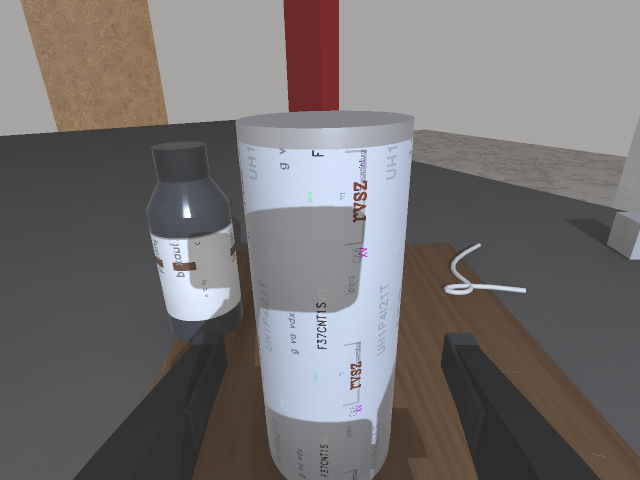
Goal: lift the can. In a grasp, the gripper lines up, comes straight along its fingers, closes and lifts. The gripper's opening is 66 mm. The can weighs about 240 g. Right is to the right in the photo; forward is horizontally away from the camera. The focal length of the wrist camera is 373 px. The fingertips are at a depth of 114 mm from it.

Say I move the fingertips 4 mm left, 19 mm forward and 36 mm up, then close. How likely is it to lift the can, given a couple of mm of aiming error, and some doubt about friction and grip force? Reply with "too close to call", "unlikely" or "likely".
likely

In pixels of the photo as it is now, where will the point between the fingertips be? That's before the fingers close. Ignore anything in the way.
(316, 218)

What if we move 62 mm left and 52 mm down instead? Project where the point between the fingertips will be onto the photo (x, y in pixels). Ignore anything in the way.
(162, 467)
